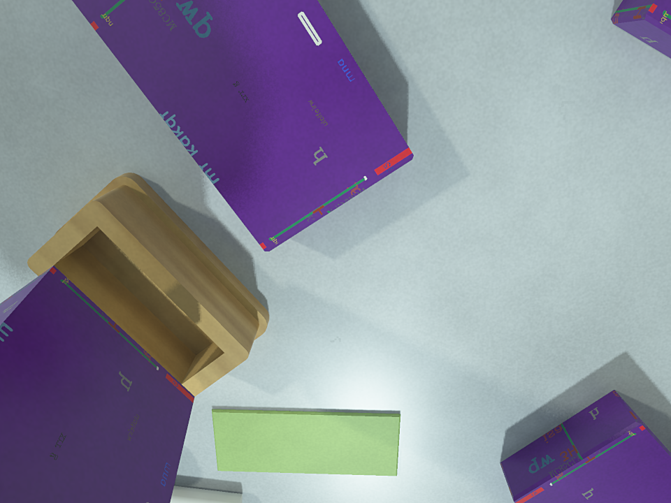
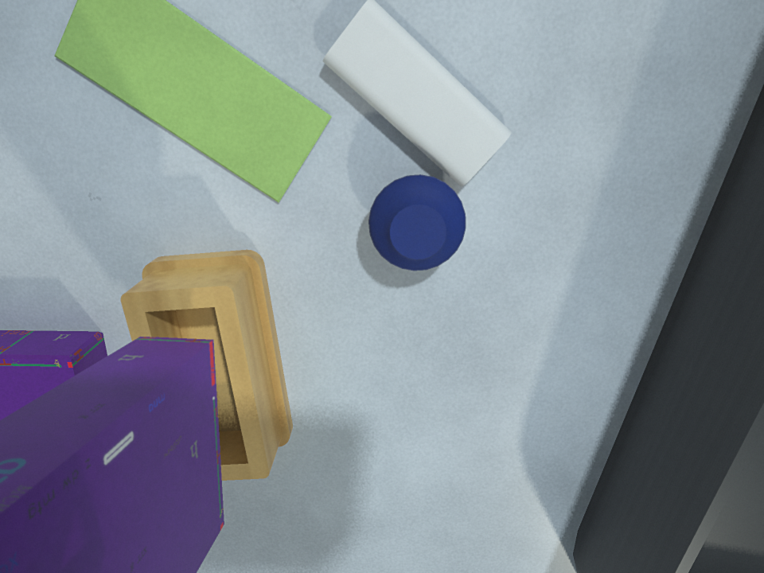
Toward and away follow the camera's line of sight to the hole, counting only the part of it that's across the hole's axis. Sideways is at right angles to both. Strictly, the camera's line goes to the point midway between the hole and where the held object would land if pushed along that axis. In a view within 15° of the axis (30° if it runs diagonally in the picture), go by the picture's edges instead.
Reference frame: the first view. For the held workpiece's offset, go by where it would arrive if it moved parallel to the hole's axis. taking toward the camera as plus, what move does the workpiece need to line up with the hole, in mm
+2.5 mm
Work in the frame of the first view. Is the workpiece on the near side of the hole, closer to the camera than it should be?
No
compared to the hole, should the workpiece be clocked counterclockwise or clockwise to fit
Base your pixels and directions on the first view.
counterclockwise
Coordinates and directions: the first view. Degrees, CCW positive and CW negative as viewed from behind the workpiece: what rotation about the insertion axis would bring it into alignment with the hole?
5°
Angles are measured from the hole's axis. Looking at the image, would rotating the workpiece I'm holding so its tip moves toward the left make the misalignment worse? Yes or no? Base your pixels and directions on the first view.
Yes
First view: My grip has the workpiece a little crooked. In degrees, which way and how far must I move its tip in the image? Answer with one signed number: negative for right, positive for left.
-8°
